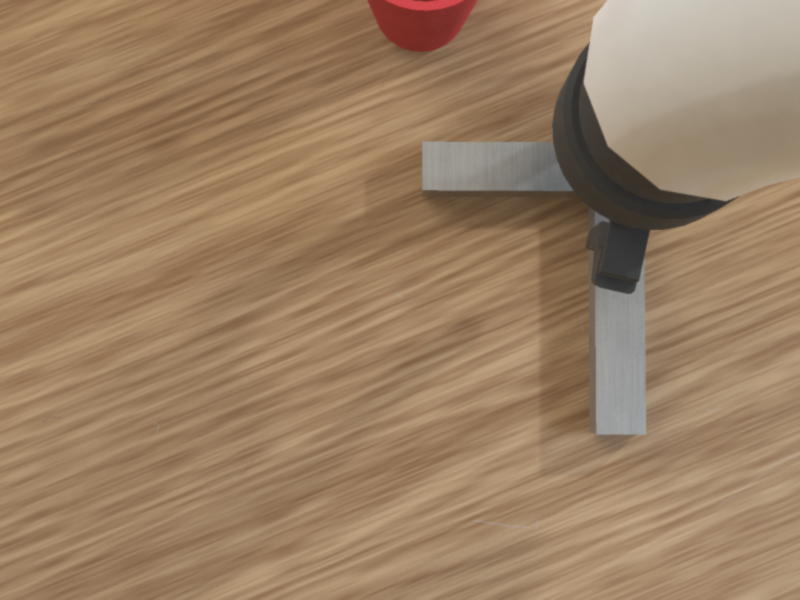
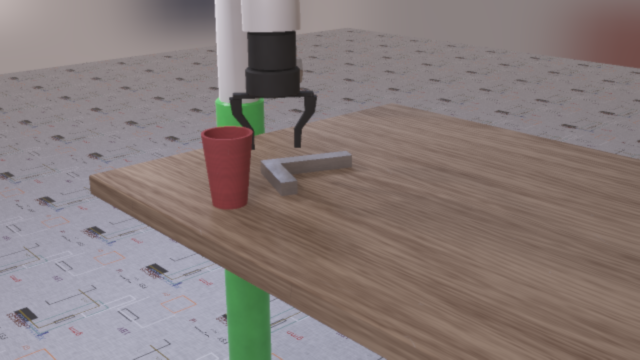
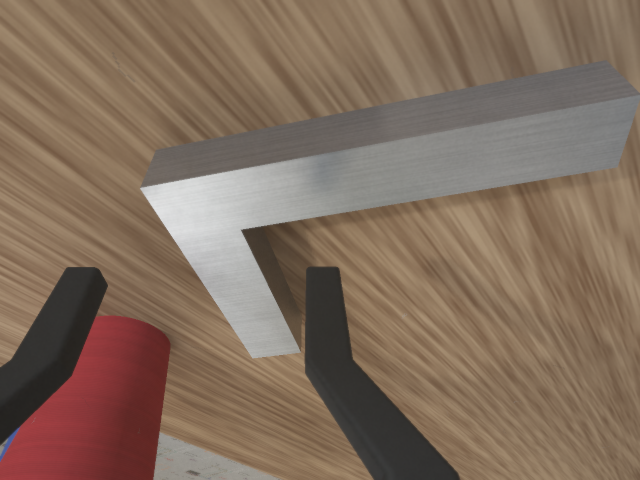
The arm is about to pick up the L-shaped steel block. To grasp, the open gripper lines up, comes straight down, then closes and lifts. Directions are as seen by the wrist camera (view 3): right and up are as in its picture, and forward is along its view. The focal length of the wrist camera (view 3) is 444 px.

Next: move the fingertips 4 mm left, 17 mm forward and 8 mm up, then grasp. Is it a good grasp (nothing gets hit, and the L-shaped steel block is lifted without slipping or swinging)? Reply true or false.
false
